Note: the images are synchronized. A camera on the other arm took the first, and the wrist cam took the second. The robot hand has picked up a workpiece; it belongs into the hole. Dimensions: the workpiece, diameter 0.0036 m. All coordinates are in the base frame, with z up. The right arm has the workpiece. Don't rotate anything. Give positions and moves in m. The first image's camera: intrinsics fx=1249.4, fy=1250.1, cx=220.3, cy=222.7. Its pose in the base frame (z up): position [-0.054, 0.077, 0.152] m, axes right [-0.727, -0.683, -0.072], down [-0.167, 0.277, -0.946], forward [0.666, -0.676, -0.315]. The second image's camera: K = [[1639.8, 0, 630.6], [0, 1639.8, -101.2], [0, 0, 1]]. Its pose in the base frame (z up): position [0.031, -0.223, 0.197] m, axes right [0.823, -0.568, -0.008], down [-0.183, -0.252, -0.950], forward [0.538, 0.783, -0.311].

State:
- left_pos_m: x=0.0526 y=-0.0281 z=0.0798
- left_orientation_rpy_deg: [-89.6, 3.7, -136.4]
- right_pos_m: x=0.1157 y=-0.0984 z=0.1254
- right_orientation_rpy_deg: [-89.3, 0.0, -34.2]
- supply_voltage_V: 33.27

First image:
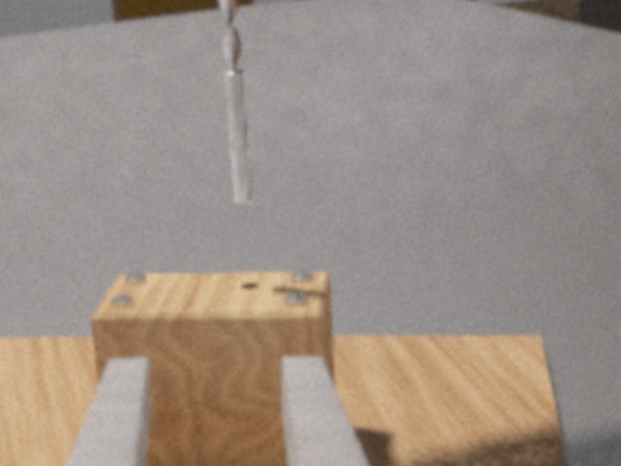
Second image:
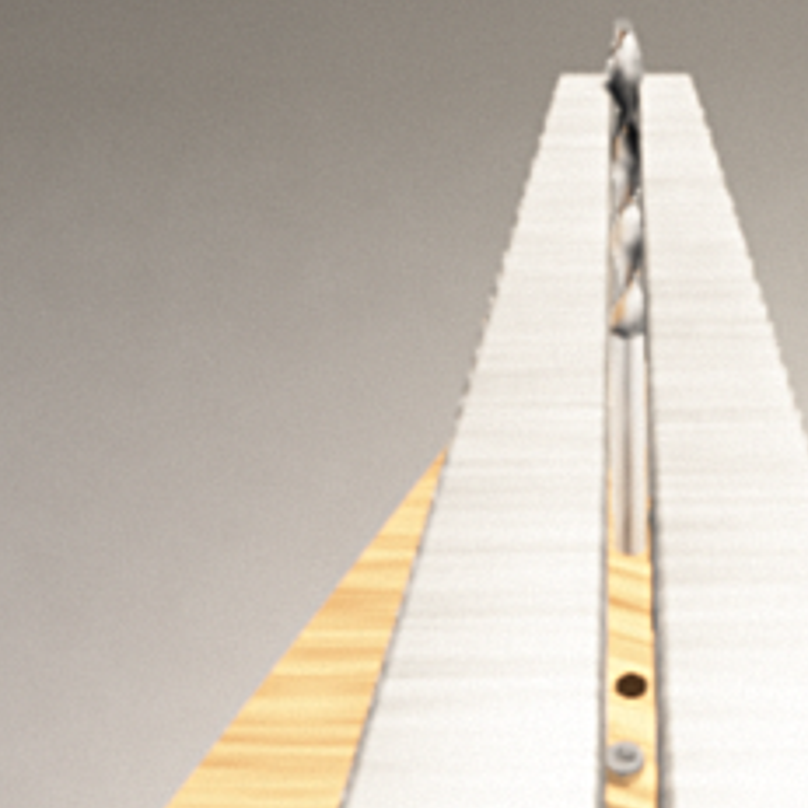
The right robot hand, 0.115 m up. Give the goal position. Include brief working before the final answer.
Now at x=0.1157 y=-0.0984 z=0.1254
Move by x=0.0000 y=0.0000 z=0.1150
x: 0.1157 + 0.0000 = 0.1157
y: -0.0984 + 0.0000 = -0.0984
z: 0.1254 + 0.1150 = 0.2404
=> x=0.1157 y=-0.0984 z=0.2404

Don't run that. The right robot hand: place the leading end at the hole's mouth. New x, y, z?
x=0.1156 y=-0.0985 z=0.1068

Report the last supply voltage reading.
33.27 V
